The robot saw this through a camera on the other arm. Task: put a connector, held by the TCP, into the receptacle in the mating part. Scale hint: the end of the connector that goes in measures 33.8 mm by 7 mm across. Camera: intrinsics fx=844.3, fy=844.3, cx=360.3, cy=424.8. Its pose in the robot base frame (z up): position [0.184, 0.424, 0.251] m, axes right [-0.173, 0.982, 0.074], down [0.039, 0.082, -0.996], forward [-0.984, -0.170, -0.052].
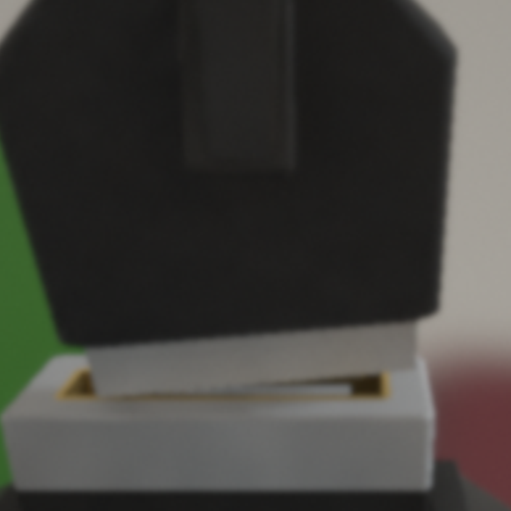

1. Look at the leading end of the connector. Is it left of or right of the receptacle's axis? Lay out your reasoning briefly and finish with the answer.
Leading end at (258, 365), receptacle at (227, 383)
Gap along the axis ≈ 2.1 mm
Pushed straight in, it lands at (259, 383)
Its miss has a component of 31.9 px right
Scale that way ≈ 9.13 px/mm
Offset = 31.9 / 9.13 = 3.5 mm
So: Right
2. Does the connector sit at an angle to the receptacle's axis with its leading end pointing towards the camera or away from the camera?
Away
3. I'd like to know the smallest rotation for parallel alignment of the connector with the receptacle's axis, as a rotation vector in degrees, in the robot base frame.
[3, -16, -1]
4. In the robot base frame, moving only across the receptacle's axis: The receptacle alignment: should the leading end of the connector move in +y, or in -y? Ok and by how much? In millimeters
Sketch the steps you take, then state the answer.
Move right ≈ -3.5 mm, along [-0.31, 0.94, 0.13]
Move away from the camera ≈ 0.5 mm, along [-0.87, -0.33, 0.37]
y: -3.5 × 0.94 + 0.5 × -0.33 = -3.5 mm
So: -y, 3.5 mm
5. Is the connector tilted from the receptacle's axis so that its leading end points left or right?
Right
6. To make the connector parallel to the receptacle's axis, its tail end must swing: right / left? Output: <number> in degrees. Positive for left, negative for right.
-3
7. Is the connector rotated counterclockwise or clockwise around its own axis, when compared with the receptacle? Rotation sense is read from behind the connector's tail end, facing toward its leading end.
Counterclockwise
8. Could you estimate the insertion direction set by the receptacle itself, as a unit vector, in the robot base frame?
[-0.39, 0.00, -0.92]
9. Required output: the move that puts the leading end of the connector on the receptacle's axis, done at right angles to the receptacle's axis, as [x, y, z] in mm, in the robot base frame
[0.7, -3.5, -0.3]
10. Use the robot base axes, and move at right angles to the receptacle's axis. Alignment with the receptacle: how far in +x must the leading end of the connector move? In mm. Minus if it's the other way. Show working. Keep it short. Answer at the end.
Move right ≈ -3.5 mm, along [-0.31, 0.94, 0.13]
Move away from the camera ≈ 0.5 mm, along [-0.87, -0.33, 0.37]
x: -3.5 × -0.31 + 0.5 × -0.87 = 0.6 mm
So: 0.6
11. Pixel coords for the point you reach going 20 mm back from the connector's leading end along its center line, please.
(240, 196)
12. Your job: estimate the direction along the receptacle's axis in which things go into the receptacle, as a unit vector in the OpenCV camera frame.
[0.00, 0.90, 0.43]
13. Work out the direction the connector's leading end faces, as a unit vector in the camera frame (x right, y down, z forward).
[0.00, 0.75, 0.66]
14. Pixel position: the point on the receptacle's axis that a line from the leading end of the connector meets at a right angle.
(226, 365)
